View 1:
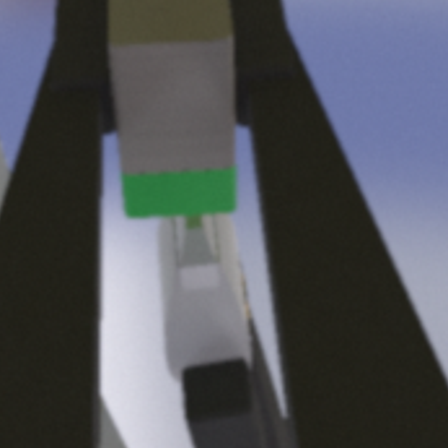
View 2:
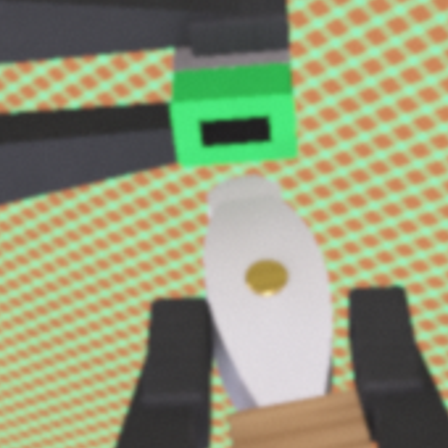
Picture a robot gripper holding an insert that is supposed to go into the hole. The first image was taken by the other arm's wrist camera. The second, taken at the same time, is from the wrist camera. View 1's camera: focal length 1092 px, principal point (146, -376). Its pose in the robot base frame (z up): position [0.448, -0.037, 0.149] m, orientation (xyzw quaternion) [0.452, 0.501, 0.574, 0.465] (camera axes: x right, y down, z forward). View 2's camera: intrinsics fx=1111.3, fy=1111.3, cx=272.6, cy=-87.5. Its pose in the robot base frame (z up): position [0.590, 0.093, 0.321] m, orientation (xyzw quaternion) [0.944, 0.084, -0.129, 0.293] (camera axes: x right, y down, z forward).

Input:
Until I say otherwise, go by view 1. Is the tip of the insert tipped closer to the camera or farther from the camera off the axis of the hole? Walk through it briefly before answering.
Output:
Tip at (192, 210)
30 mm back along its center line: (207, 336)
If it were straight, that would be at (201, 372)
The difference has a component of 34.2 px farther from the camera
At about 7.98 px/mm, that's 34.2 / 7.98 = 4.3 mm
Its back end leans asin(4.3 / 30) = 8° that way, so its tip points closer to the camera
Final answer: closer

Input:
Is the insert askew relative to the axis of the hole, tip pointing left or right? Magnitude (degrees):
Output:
left, 2°

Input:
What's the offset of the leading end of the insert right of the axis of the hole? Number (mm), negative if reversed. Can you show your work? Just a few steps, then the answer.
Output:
Tip at (192, 210), hole at (177, 147)
Gap along the axis ≈ 10.9 mm
Pushed straight in, it lands at (189, 143)
Its miss has a component of 12.3 px right
Scale that way ≈ 8.98 px/mm
Offset = 12.3 / 8.98 = 1.4 mm
Final answer: 1.4

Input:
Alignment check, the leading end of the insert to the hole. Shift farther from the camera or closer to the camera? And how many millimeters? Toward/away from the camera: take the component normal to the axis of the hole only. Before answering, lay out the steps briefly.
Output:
View 1: tip at (192, 210), hole at (177, 147)
View 2: tip at (239, 182), hole at (235, 131)
Let g be the gap along the axis, d the offset away from view 1's camera, and s the offset to the right in view 1
s ≈ 1.4 mm
In view 1 it looks 6.6 mm out along the axis: 0.64 g - 0.77 d + 0.01 s = 6.6
In view 2 it looks 0.4 mm across the axis (right is positive): 1.0 d - 0.07 s = 0.4
Solving: g = 10.9 mm, d = 0.5 mm
Final answer: closer, 0.5 mm

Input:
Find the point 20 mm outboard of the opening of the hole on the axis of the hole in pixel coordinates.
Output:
(184, 267)

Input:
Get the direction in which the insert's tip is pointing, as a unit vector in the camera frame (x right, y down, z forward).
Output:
[-0.09, -0.84, -0.54]

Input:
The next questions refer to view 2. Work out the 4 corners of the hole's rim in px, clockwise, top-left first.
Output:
(197, 120), (269, 114), (272, 142), (201, 147)

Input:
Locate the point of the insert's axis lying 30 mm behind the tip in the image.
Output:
(284, 380)

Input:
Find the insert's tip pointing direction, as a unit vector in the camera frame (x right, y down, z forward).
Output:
[-0.18, -0.48, 0.86]

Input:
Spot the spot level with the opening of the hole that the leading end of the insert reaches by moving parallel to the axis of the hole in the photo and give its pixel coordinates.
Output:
(238, 123)

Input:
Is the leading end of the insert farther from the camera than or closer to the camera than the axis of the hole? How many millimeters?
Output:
closer, 1.4 mm

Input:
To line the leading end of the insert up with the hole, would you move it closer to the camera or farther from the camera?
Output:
farther

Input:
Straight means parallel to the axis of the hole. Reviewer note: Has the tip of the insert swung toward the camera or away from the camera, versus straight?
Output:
The tip has swung 3° away from the camera.

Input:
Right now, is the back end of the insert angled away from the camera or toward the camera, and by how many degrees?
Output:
Toward the camera, 3 degrees
